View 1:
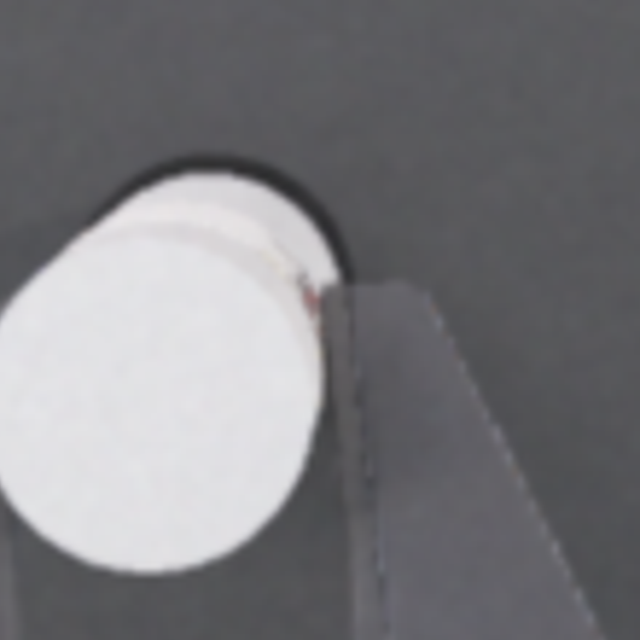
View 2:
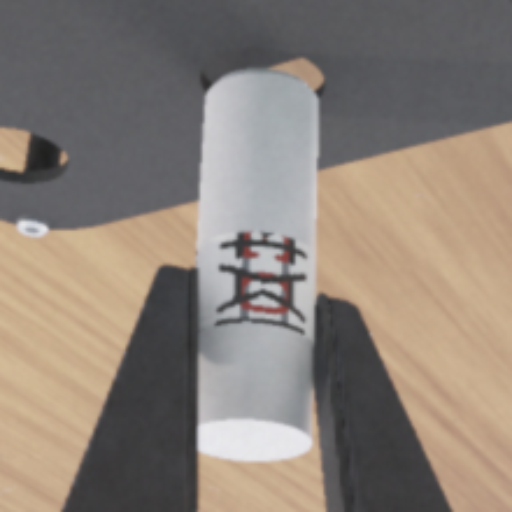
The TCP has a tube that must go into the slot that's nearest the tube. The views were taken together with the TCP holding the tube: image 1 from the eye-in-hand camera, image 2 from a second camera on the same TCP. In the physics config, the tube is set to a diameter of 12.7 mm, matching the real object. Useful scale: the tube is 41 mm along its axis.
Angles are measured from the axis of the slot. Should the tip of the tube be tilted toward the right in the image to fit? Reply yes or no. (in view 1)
no

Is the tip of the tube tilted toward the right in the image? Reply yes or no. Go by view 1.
yes
